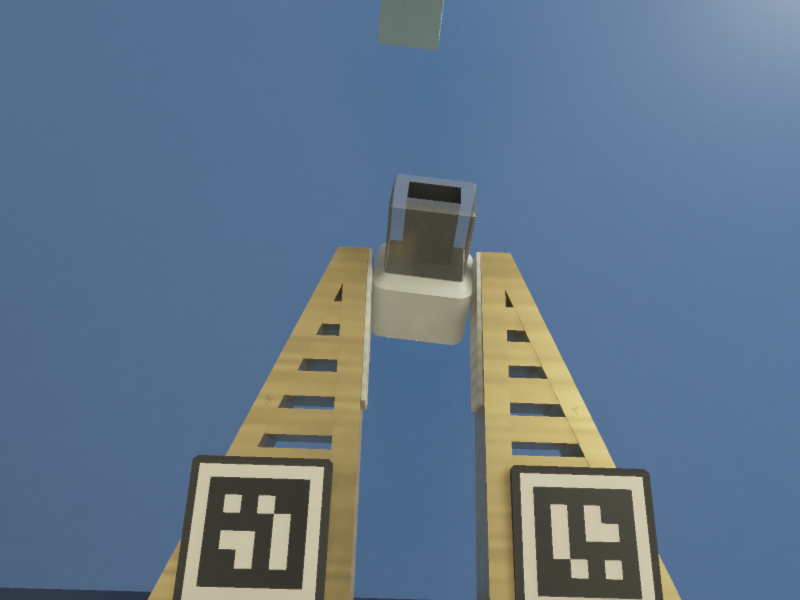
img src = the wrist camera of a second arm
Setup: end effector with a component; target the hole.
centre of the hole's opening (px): [434, 192]
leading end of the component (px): [409, 43]
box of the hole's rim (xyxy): [406, 181, 461, 203]
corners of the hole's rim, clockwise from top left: [409, 181], [461, 187], [460, 203], [406, 197]
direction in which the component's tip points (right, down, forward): [-0.09, 0.81, 0.58]
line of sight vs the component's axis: 77.7°
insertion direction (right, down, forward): [-0.08, 0.75, 0.66]
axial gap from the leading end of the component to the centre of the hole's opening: 18.2 mm
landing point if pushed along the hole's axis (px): [396, 182]

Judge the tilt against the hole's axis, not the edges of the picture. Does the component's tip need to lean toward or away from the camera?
It needs to lean away from the camera.

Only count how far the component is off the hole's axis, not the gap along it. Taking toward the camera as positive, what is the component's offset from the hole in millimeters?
-1.4 mm

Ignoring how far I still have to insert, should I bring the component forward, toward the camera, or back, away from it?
I should bring it forward.

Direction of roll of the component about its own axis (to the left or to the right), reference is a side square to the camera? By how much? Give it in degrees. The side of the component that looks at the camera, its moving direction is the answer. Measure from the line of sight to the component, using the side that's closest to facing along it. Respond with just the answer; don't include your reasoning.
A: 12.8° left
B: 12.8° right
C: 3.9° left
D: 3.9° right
C
